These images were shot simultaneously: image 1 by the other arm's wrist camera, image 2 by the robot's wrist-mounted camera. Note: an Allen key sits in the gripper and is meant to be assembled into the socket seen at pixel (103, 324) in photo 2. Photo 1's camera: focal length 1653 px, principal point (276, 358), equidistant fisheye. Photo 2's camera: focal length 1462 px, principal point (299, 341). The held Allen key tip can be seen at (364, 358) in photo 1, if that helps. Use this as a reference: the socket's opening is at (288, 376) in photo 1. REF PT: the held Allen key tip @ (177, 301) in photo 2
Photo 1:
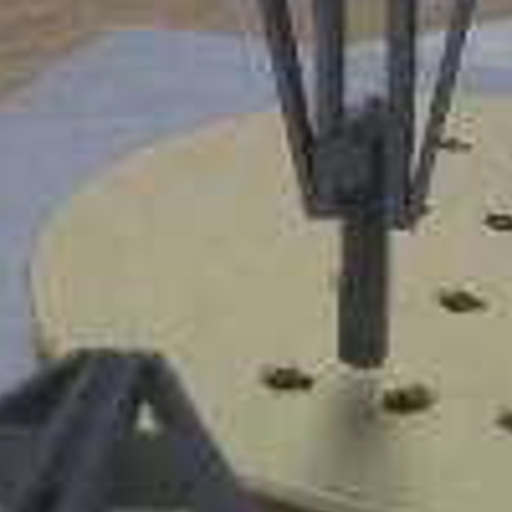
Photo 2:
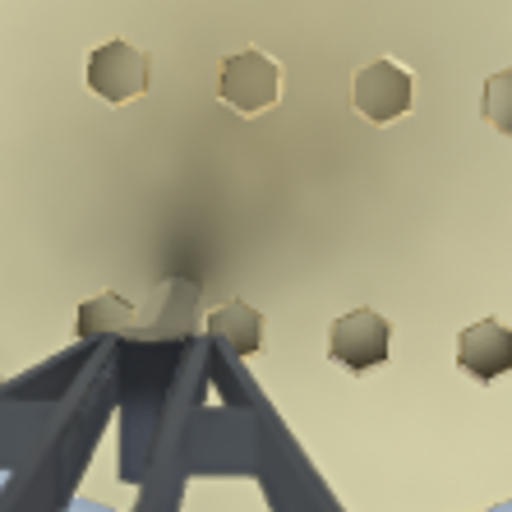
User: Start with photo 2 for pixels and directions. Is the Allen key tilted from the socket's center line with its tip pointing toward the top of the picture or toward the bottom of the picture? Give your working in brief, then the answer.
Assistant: Tip at (177, 301)
30 mm back along its center line: (151, 363)
If it were straight, that would be at (156, 353)
The difference has a component of 9.5 px toward the bottom of the picture
At about 9.98 px/mm, that's 9.5 / 9.98 = 1.0 mm
Its rear end leans asin(1.0 / 30) = 2° that way, so its tip points toward the top of the picture
Answer: Up
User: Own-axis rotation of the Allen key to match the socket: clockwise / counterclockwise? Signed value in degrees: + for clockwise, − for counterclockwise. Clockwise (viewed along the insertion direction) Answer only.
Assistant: +2
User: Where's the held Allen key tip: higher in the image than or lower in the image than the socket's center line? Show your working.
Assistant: Tip at (177, 301), socket at (103, 324)
Gap along the axis ≈ 2.3 mm
Pushed straight in, it lands at (179, 298)
Its miss has a component of 25.8 px toward the top of the picture
Scale that way ≈ 8.21 px/mm
Offset = 25.8 / 8.21 = 3.1 mm
Answer: Higher
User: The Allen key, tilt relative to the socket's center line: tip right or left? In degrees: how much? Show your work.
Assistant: Tip at (177, 301)
30 mm back along its center line: (151, 363)
If it were straight, that would be at (156, 353)
The difference has a component of 5.3 px left
At about 10.21 px/mm, that's 5.3 / 10.21 = 0.5 mm
Its rear end leans asin(0.5 / 30) = 1° that way, so its tip points right
Answer: 1 degree right
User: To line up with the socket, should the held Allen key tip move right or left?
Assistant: Left
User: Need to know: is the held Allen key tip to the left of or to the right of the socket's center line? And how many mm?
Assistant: 9.2 mm right
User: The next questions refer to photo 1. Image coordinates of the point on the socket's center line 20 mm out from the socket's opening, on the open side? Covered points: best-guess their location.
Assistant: (290, 233)
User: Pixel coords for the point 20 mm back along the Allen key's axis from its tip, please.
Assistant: (366, 216)
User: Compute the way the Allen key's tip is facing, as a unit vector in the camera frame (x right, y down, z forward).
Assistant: [0.01, 0.87, 0.50]
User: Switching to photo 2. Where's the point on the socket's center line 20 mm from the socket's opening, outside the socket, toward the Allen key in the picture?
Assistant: (80, 359)
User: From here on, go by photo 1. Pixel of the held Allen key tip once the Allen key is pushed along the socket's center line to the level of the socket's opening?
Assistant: (363, 374)
